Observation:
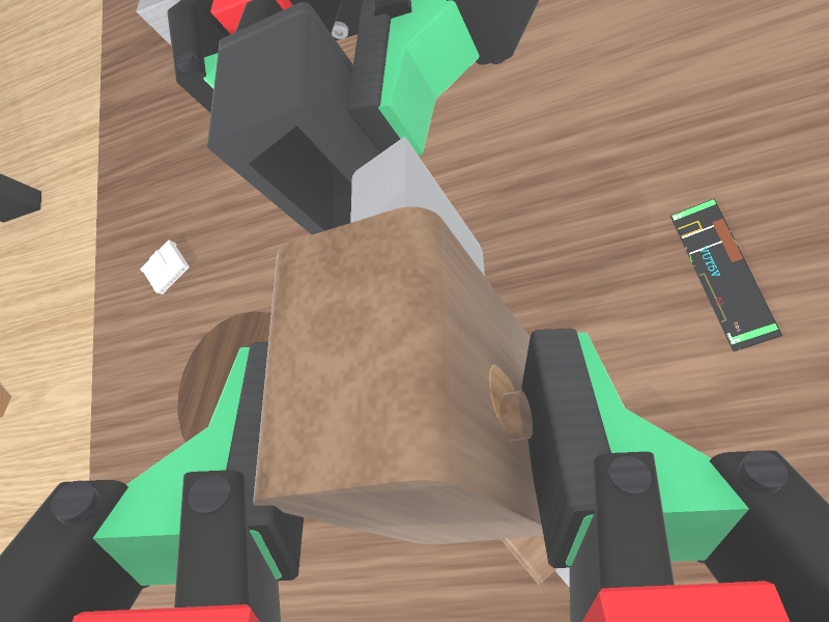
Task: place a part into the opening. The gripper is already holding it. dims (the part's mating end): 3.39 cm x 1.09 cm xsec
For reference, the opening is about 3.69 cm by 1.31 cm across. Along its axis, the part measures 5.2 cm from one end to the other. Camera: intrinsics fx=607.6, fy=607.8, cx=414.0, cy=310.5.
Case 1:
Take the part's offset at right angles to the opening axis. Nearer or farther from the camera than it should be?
nearer
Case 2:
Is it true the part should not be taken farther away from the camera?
No
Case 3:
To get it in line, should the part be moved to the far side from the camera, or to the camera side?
To the far side from the camera, 9.6 mm.
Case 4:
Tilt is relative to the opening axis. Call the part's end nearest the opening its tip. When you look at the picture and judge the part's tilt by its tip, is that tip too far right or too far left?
The tip is too far right.
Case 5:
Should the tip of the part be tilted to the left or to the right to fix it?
The tip should be tilted to the left.
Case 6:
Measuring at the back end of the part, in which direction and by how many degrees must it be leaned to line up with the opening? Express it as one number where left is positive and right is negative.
-1.5°
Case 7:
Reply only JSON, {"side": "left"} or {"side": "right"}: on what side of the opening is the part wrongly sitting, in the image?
{"side": "right"}
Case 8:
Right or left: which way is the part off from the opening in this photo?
It's off to the right.
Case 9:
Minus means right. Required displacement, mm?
17.3 mm
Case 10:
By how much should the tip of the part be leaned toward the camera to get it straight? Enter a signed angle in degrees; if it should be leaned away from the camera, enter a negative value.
3.0°
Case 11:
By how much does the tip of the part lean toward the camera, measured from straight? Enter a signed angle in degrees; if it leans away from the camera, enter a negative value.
-3.0°
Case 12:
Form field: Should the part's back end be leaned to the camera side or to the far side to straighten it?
The back end should be leaned 3.0° to the far side.
